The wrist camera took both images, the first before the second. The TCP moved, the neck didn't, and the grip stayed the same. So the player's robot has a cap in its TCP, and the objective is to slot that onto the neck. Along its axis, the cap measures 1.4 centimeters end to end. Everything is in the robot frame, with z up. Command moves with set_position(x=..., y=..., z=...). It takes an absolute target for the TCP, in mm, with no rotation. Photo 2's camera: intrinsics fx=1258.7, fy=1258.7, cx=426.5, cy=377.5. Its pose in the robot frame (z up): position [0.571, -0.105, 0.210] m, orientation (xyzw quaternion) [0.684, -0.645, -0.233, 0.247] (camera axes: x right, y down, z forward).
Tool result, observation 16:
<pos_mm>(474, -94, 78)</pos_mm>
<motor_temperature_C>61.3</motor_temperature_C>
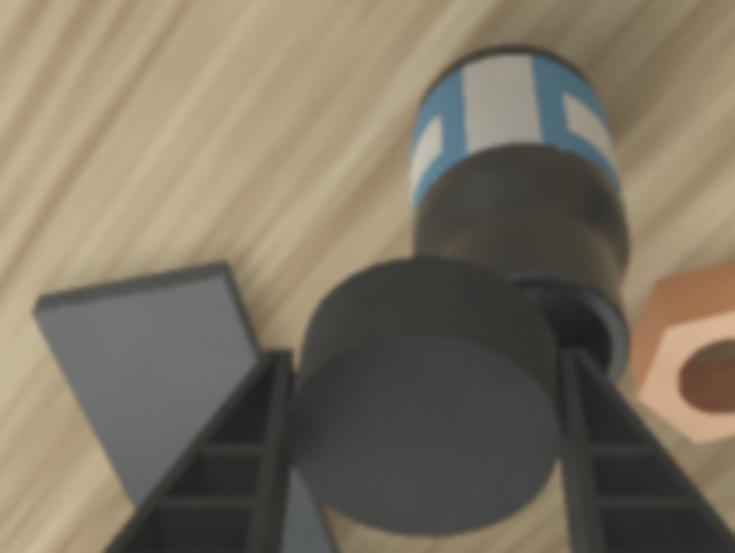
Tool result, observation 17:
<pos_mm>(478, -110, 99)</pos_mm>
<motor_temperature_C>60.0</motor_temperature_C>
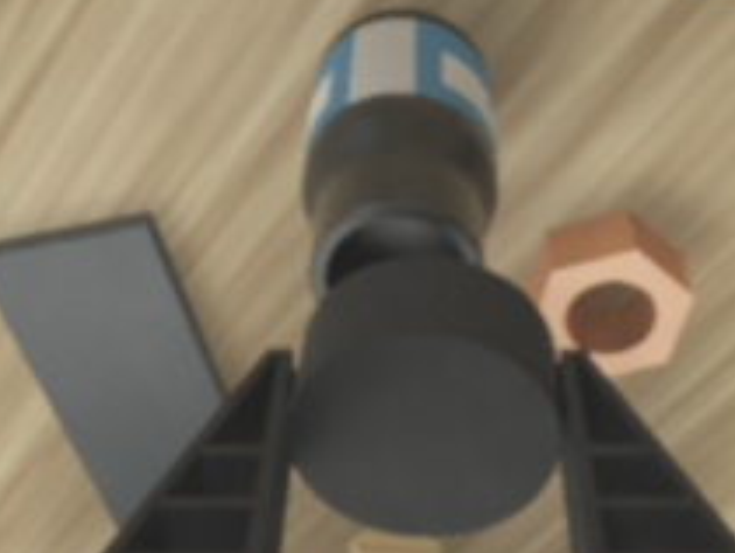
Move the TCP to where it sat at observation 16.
set_position(x=474, y=-94, z=78)
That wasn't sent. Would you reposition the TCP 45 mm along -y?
set_position(x=478, y=-155, z=99)
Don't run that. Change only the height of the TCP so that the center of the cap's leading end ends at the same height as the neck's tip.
set_position(x=478, y=-110, z=76)
